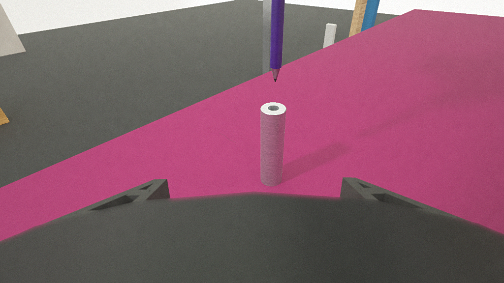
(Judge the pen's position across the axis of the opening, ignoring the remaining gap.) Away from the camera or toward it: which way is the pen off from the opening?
away
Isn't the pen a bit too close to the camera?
No
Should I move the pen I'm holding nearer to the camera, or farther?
I should move it nearer.
